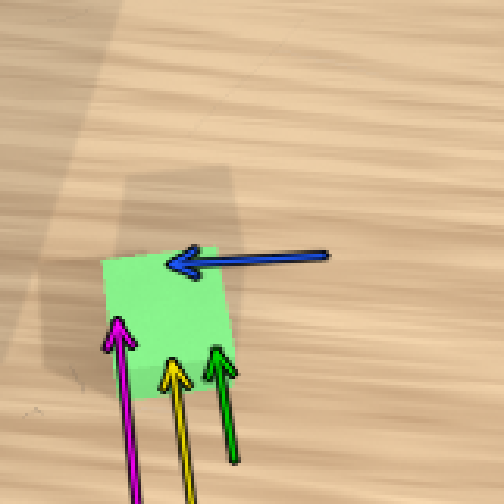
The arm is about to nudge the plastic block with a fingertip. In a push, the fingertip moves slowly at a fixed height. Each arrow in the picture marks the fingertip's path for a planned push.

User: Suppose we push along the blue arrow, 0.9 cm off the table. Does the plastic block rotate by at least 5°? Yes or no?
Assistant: Yes
